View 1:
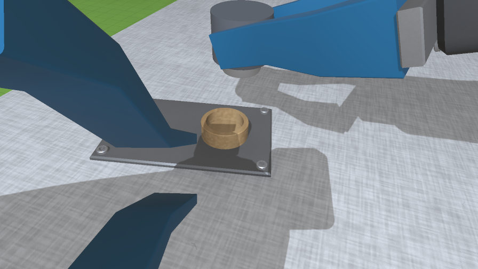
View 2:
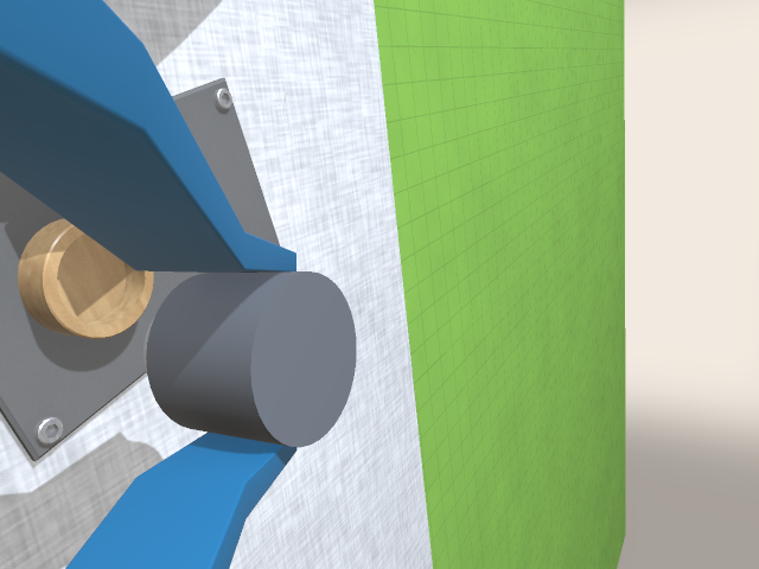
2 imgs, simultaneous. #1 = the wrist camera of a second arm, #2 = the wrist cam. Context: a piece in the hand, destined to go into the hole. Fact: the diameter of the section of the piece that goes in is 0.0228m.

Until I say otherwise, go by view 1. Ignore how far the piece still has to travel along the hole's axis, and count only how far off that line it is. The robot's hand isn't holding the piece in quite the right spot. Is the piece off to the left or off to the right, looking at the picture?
It's off to the right.
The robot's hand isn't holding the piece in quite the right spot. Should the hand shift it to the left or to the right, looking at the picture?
It should shift it to the left.
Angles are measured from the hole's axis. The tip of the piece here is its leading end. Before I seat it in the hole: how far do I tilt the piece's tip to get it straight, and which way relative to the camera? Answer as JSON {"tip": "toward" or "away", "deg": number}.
{"tip": "toward", "deg": 2}
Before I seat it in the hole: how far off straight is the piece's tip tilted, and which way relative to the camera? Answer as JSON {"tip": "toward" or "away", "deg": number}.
{"tip": "away", "deg": 2}
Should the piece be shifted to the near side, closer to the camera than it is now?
Yes
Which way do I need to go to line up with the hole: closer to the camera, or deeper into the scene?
Closer to the camera.
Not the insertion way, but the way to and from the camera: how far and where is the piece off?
10.9 mm too far from the camera
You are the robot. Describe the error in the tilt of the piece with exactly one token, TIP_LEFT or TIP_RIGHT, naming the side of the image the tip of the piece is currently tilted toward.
TIP_RIGHT
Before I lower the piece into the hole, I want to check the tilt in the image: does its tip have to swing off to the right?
No
